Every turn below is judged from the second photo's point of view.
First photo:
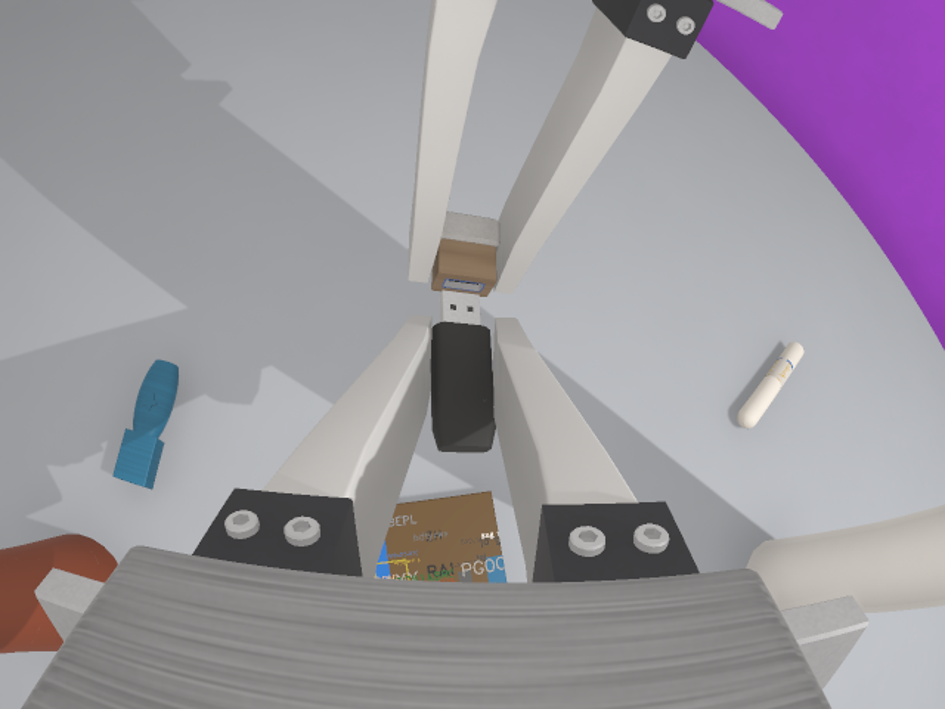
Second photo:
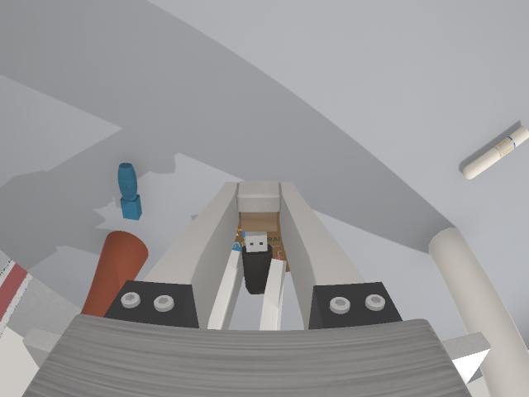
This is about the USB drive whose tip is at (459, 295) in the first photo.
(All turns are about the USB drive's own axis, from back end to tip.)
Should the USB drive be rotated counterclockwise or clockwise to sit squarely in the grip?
Clockwise

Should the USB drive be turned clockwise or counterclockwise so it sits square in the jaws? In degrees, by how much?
18 degrees clockwise
